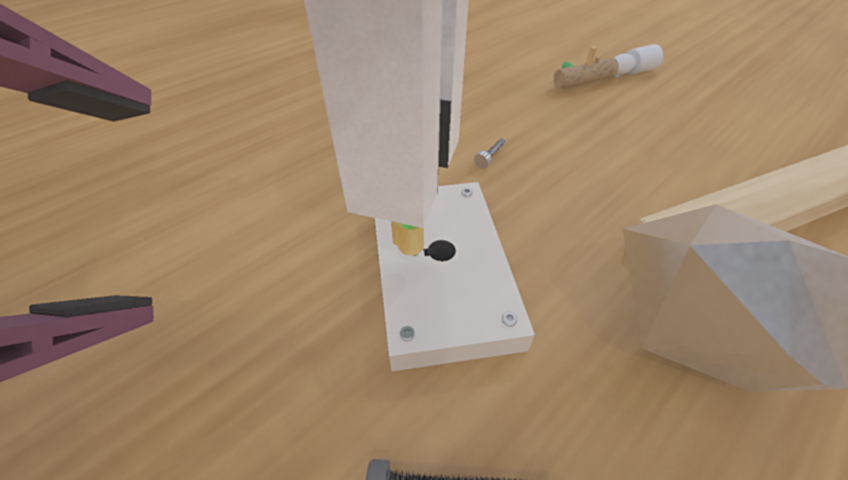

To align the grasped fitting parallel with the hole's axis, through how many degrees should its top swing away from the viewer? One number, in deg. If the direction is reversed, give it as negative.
0

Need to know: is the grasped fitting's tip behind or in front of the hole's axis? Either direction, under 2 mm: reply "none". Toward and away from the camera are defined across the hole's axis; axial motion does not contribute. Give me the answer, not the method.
In front

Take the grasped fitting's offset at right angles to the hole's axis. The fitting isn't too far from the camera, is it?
No, it isn't.

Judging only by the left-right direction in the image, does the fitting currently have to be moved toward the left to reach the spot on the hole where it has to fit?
No

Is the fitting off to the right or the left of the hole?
It's off to the left.

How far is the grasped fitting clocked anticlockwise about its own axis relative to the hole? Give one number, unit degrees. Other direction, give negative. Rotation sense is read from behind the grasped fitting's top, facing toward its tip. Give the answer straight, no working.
-25

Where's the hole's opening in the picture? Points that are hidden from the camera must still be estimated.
(441, 250)

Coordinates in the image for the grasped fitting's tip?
(410, 245)

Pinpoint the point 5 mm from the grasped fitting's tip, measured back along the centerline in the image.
(410, 234)

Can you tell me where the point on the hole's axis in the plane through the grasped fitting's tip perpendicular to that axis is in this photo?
(442, 232)

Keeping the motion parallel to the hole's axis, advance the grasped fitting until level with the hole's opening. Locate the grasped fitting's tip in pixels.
(411, 263)
